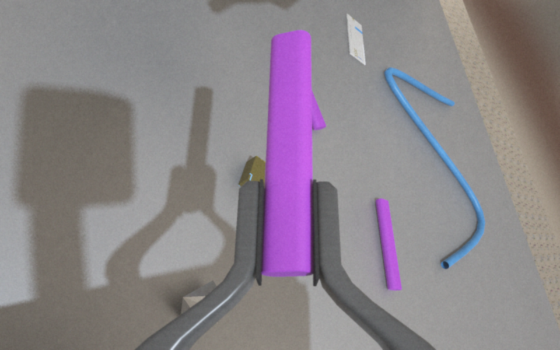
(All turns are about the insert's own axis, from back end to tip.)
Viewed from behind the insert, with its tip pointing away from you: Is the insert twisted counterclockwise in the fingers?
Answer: Yes

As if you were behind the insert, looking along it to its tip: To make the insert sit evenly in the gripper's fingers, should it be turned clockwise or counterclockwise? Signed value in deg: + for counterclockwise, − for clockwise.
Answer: -16

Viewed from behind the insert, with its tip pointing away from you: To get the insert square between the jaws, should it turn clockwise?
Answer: Yes

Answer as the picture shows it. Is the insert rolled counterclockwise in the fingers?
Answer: Yes
